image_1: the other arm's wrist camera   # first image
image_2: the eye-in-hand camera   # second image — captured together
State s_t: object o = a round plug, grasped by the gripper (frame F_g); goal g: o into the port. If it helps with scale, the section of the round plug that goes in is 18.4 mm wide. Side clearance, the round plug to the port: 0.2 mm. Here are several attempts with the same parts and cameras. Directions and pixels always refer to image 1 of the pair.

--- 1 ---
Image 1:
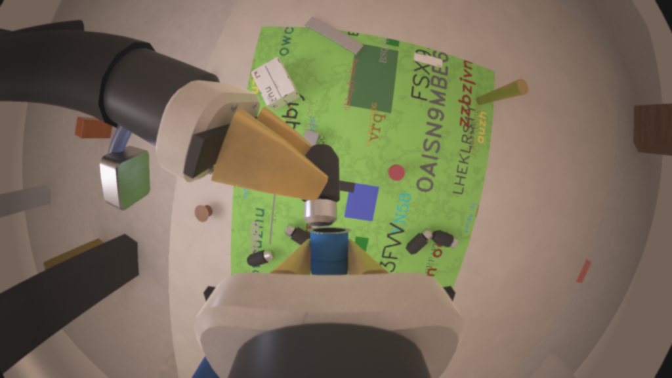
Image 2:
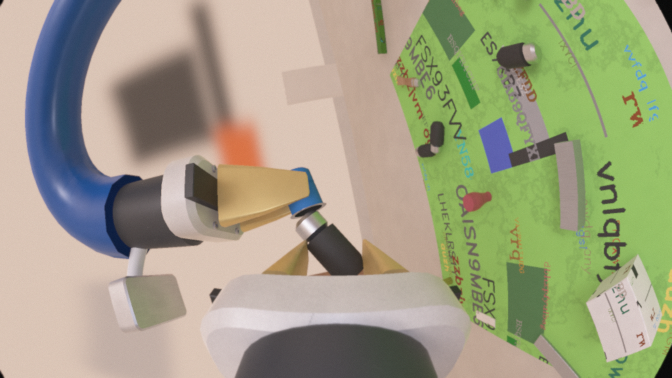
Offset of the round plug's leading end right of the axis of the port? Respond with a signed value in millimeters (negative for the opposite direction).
-5.0
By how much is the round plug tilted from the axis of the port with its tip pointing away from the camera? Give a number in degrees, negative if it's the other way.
-19
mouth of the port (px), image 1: [329, 230]
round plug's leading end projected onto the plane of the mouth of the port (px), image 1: [320, 231]
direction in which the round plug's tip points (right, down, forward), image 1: [0.00, 0.94, -0.35]

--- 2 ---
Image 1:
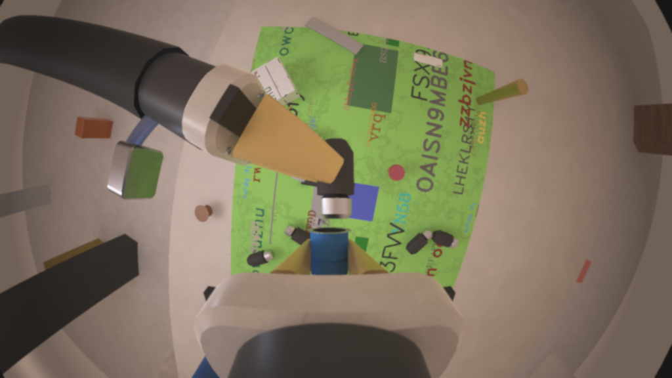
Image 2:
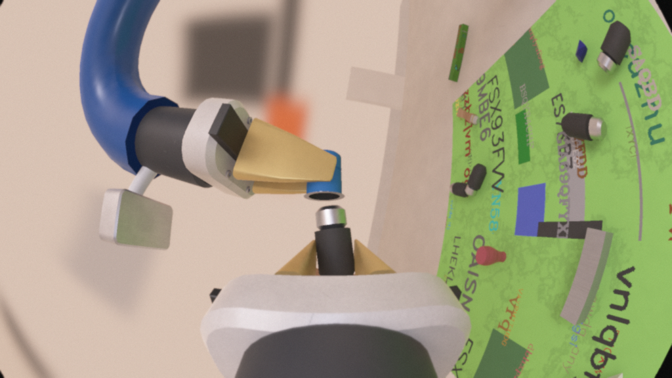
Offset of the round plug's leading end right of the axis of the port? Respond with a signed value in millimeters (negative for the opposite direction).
+3.6
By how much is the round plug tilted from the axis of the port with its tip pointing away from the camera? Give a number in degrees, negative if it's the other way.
-6
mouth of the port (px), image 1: [329, 230]
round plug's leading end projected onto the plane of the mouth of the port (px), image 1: [335, 229]
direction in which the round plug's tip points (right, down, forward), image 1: [0.00, 0.99, -0.13]

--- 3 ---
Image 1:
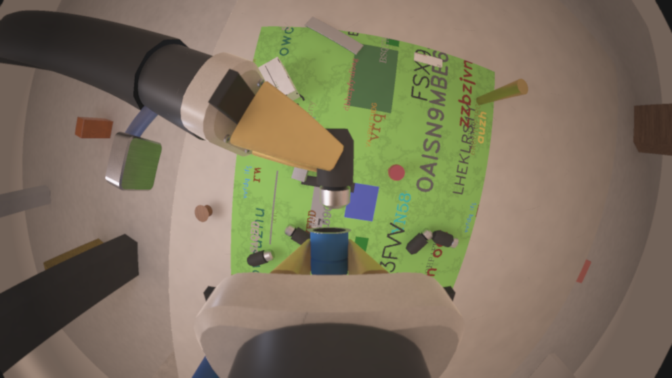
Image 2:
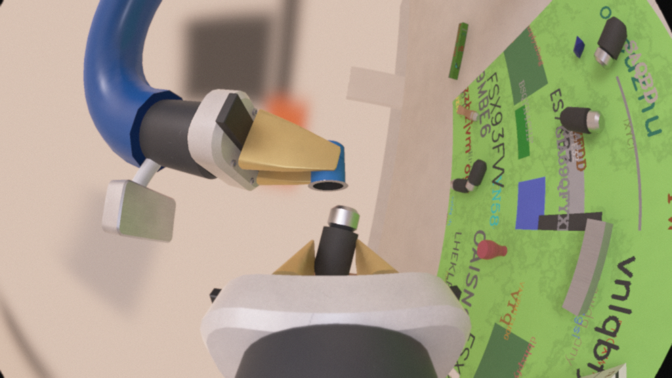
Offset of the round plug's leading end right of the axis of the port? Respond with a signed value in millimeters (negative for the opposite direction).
+3.1
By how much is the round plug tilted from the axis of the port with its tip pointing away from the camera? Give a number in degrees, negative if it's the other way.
+14
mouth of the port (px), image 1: [329, 230]
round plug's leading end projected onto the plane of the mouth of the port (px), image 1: [334, 227]
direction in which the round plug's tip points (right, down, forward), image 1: [0.00, 0.97, 0.22]

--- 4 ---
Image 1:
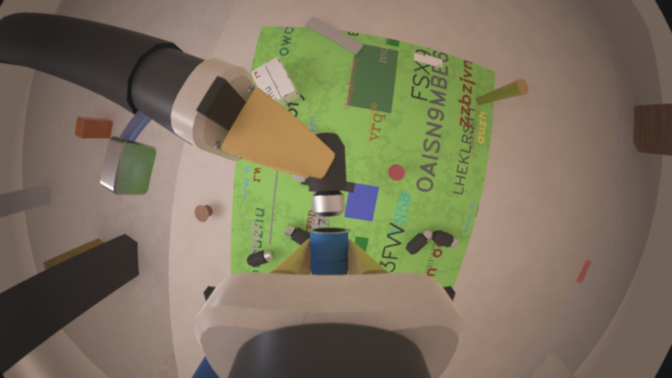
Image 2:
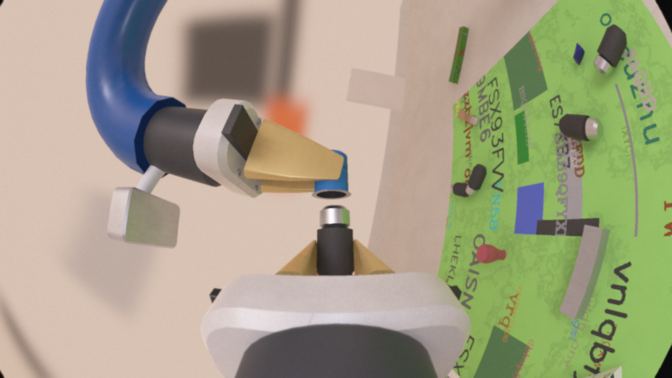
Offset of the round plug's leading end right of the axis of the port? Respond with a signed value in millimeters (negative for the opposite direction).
-0.3
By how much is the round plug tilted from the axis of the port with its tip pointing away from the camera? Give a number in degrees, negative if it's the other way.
0
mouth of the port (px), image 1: [329, 230]
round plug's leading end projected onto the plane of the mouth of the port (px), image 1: [328, 229]
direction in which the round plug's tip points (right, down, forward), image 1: [0.04, 1.00, -0.03]

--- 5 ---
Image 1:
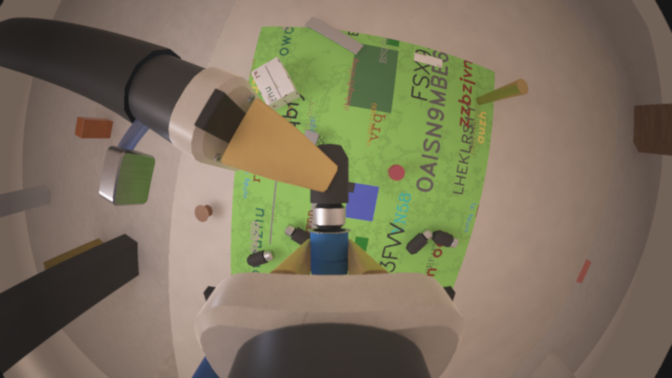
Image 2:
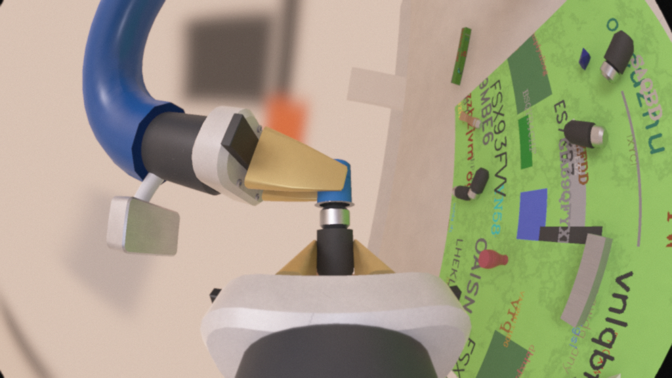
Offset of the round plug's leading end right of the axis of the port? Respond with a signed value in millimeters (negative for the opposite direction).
0.0
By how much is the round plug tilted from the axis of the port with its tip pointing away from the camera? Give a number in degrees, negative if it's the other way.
0
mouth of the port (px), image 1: [329, 230]
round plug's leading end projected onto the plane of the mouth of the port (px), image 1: [329, 230]
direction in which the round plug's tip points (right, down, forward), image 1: [0.00, 1.00, -0.03]
